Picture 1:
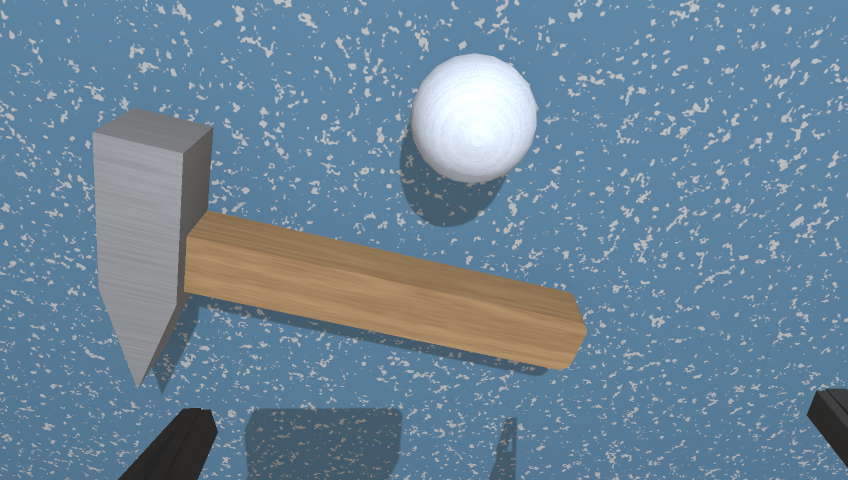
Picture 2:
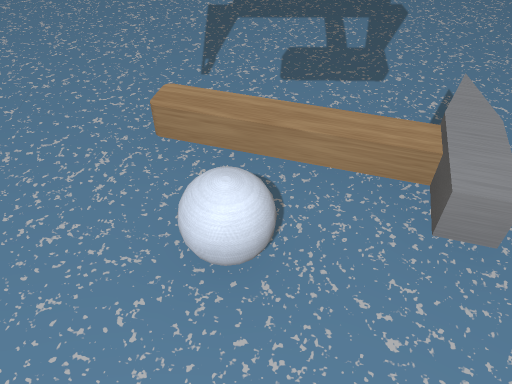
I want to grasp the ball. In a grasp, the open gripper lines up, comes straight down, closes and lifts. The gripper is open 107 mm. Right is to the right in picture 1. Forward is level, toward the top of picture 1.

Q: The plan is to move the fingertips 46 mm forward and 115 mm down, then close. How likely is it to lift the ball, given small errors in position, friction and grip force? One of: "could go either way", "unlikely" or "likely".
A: unlikely

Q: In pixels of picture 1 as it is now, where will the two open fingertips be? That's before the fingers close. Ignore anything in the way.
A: (308, 46) and (640, 28)
